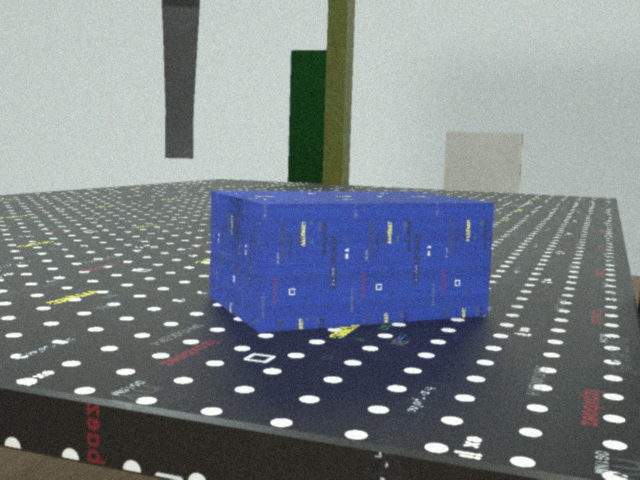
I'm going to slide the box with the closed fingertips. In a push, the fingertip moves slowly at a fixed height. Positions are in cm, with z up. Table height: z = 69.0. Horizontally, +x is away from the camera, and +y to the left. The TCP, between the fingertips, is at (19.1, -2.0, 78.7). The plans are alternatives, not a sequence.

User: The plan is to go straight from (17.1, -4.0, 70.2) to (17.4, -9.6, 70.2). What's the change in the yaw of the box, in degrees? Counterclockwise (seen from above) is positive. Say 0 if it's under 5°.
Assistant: 13

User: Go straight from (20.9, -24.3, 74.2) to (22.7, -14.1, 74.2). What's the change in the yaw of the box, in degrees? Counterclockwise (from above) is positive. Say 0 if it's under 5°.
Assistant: 12

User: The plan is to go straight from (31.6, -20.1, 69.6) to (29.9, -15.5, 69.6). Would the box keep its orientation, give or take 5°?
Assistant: No
